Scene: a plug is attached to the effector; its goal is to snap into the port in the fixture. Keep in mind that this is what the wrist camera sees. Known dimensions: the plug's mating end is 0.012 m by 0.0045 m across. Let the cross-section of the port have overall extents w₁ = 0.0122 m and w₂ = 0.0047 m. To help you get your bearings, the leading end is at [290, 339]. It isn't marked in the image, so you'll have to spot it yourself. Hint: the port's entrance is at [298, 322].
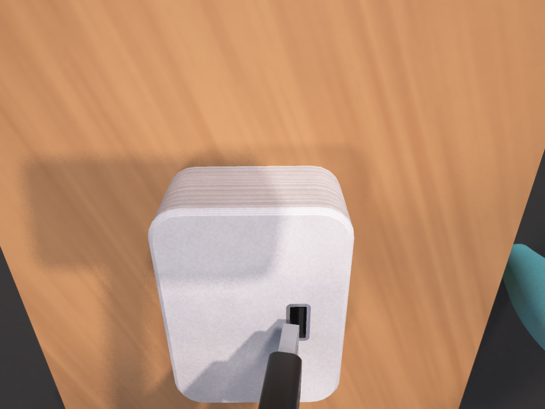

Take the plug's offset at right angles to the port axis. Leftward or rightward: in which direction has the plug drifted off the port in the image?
Leftward

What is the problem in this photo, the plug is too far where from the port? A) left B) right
A

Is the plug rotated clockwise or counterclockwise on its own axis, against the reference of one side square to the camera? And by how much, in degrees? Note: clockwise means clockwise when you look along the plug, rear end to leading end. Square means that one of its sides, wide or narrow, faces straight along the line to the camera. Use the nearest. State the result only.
5.1° counterclockwise

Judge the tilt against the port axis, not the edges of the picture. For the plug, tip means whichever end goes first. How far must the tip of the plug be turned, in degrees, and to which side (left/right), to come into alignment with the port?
9.1 degrees, left

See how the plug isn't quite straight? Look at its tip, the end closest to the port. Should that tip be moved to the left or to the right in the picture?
Left

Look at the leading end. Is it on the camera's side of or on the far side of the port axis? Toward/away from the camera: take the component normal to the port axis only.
far side

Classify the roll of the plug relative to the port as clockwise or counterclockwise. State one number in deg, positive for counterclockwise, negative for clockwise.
-0.5

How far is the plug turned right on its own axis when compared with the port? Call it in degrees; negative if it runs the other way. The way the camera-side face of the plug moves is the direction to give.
0.5
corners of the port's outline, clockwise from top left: [290, 306], [307, 306], [305, 337], [289, 338]
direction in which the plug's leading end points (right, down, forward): [0.16, -0.50, 0.85]
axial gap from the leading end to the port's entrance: 5 mm
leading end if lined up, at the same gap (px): [298, 334]
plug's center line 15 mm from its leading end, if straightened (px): [293, 386]
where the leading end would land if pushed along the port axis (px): [290, 326]
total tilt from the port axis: 9.1°
